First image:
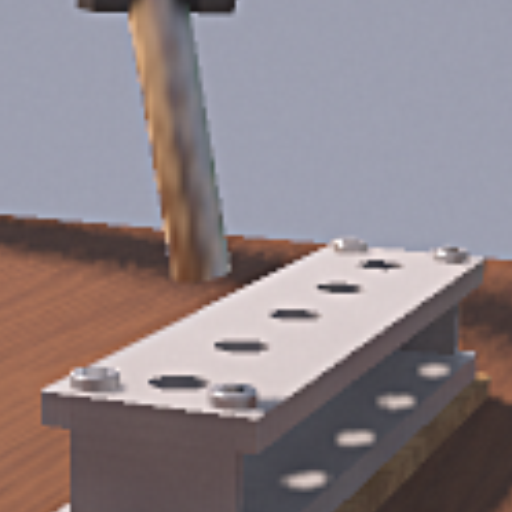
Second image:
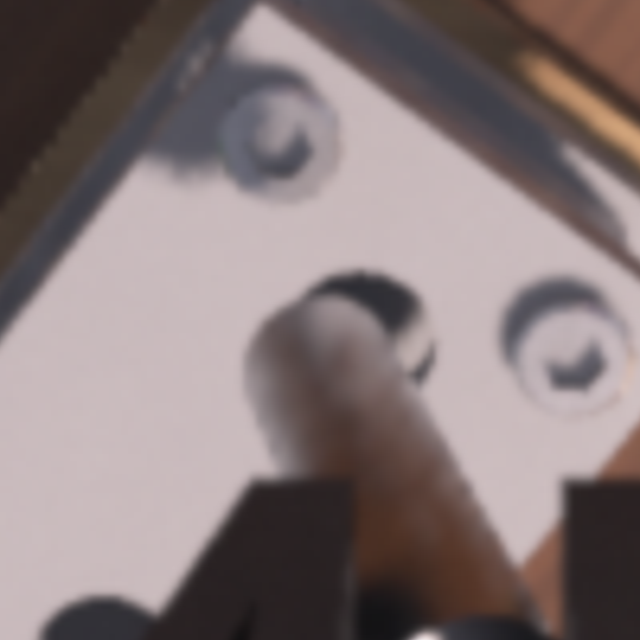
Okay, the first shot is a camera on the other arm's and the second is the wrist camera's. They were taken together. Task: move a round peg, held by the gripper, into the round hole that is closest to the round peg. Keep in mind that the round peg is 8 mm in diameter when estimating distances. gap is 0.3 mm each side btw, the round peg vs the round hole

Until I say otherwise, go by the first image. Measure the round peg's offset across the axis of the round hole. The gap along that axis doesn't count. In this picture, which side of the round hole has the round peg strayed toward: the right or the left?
It has strayed toward the right.
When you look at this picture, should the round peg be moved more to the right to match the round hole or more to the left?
left
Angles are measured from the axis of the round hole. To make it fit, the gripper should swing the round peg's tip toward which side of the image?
Left
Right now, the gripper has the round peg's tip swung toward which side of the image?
Right
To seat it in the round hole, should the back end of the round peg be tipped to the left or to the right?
right
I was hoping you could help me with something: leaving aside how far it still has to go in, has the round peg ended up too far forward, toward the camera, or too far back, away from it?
forward
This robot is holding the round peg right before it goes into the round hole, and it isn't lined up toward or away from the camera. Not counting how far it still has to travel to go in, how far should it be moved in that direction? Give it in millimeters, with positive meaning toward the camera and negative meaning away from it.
-3.3 mm
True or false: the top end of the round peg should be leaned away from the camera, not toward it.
True
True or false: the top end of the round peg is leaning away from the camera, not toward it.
False
